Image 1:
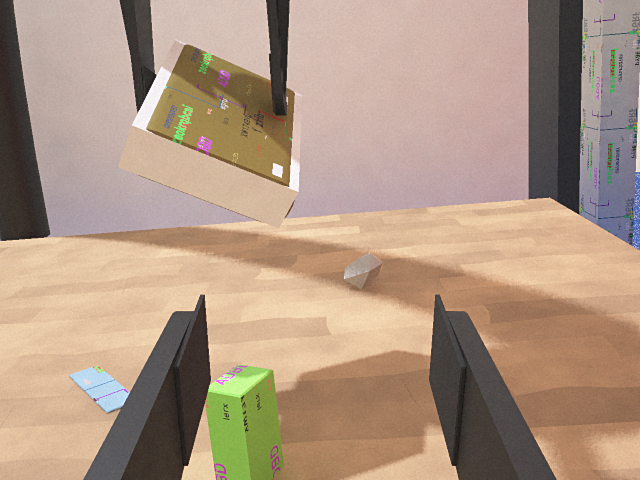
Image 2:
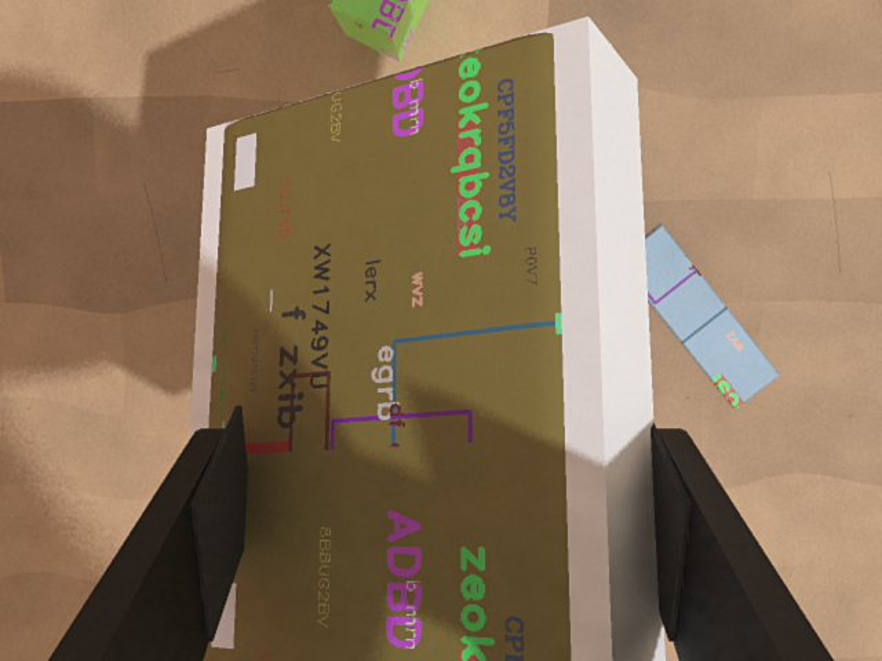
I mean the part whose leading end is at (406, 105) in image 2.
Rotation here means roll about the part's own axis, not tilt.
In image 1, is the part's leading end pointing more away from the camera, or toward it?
toward

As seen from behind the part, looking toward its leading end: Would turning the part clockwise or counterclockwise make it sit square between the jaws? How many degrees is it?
clockwise, 30 degrees

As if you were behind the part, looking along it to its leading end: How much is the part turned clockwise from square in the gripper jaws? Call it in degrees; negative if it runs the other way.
-30

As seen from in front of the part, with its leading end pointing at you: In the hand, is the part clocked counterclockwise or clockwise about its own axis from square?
clockwise
